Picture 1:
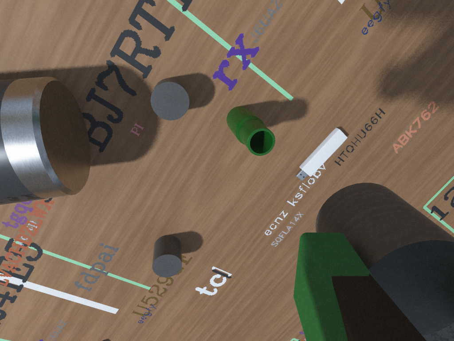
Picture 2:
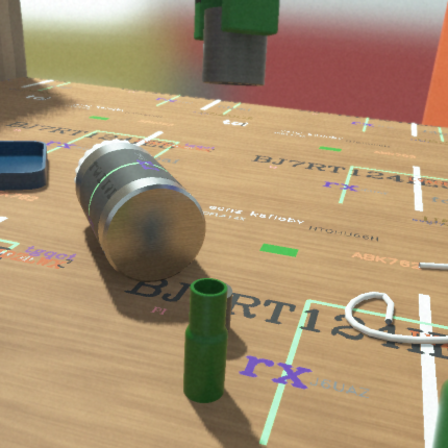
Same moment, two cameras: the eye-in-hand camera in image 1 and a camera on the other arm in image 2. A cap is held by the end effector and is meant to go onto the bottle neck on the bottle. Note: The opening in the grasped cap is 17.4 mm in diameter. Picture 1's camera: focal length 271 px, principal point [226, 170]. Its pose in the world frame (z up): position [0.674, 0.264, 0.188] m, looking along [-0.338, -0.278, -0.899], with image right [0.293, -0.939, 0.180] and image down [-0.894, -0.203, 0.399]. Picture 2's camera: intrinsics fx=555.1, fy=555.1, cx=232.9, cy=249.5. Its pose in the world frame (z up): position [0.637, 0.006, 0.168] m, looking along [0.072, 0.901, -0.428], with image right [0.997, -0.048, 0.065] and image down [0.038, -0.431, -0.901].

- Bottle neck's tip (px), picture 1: [261, 142]
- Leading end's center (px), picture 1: [358, 221]
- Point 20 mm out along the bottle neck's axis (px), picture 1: [273, 155]
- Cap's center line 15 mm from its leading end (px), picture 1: [390, 259]
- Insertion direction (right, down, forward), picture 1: [-0.18, -0.40, 0.90]
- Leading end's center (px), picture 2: [233, 84]
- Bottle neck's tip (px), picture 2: [209, 286]
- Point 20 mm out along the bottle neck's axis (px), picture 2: [211, 243]
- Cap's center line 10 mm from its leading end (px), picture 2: [234, 54]
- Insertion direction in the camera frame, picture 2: [-0.06, 0.90, 0.43]
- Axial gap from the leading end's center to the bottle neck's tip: 82.4 mm
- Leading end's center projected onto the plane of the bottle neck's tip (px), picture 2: [220, 285]
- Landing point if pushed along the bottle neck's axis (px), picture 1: [263, 133]
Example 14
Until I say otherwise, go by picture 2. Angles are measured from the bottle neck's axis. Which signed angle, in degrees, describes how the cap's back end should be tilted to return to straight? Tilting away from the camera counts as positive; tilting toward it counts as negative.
-10.8°
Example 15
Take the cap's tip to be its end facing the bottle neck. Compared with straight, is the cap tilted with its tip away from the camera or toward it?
It's tilted with its tip toward the camera.
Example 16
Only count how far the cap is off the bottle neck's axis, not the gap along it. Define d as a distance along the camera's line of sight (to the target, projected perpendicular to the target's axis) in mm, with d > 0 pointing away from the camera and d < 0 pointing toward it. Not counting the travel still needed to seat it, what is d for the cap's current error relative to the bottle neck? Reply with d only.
1.1
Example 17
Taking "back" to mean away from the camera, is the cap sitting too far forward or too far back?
too far back
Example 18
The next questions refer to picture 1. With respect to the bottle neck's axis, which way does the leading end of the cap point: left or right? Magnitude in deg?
Right, 10.4°
